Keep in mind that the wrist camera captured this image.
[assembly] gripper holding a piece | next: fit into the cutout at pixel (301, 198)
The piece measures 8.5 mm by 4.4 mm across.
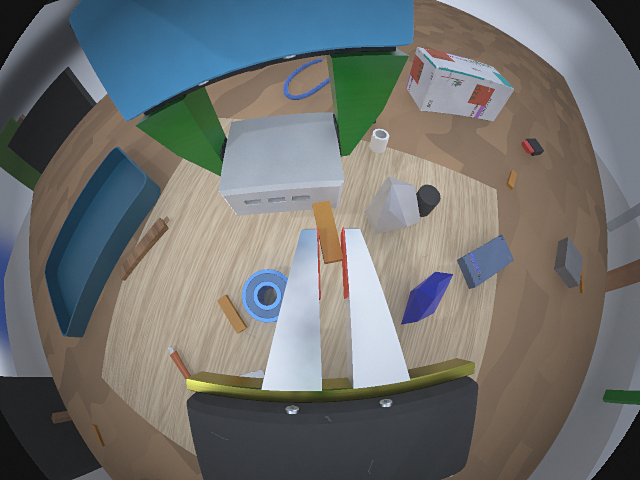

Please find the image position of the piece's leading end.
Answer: (321, 203)
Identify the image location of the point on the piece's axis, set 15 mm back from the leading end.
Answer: (327, 232)
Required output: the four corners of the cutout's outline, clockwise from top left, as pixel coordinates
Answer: (292, 196), (309, 195), (310, 199), (292, 201)
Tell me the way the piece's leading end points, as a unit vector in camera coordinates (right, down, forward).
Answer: [-0.19, -0.93, 0.30]
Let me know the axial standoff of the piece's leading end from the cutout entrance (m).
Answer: 0.0041
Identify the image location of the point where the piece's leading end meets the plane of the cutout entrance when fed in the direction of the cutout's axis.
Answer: (320, 196)
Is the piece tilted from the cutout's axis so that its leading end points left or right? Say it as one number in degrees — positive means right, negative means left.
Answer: -6.6
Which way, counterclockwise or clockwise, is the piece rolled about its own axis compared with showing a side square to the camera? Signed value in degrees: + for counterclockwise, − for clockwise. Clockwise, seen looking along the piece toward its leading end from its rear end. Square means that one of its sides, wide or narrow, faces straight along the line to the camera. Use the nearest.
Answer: -7.0
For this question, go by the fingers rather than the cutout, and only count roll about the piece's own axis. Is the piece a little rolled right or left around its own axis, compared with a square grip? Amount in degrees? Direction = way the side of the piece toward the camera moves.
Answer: 0.0 deg
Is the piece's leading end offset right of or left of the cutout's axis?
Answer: right
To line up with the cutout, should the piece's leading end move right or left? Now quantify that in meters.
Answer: 0.0096 m left
